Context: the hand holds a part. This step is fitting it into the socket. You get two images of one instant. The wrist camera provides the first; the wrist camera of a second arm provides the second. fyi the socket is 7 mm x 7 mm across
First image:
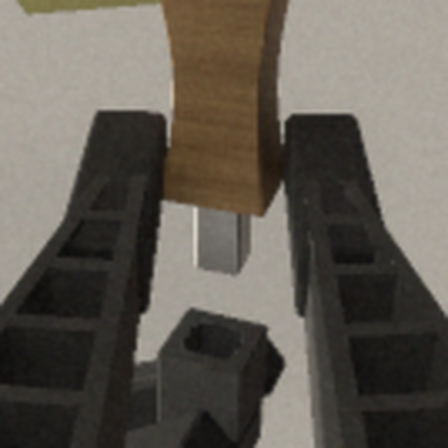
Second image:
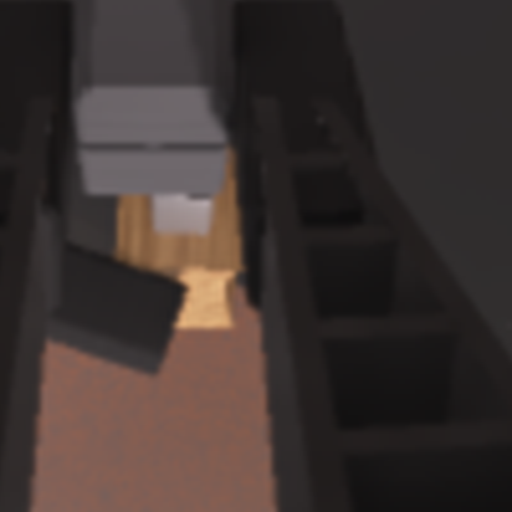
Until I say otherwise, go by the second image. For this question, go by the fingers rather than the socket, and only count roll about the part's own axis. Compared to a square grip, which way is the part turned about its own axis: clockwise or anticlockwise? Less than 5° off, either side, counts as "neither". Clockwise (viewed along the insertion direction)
clockwise
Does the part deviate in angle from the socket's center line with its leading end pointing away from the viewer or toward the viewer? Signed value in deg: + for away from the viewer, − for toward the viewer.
1
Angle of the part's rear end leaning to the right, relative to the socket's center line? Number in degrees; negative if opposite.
1
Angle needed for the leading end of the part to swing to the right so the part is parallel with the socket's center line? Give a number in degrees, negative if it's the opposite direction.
1
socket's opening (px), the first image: [213, 338]
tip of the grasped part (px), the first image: [223, 261]
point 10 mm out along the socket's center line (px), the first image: [215, 282]
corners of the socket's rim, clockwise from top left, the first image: [199, 319], [245, 330], [229, 358], [180, 347]
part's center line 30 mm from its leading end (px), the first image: [227, 60]
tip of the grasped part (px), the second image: [183, 170]
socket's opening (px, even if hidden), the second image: [153, 132]
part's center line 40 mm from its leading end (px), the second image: [180, 271]
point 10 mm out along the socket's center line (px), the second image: [153, 165]
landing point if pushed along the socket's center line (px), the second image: [185, 132]
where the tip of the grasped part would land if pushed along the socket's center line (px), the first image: [220, 327]
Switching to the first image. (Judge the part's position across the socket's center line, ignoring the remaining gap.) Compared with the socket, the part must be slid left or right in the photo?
Left
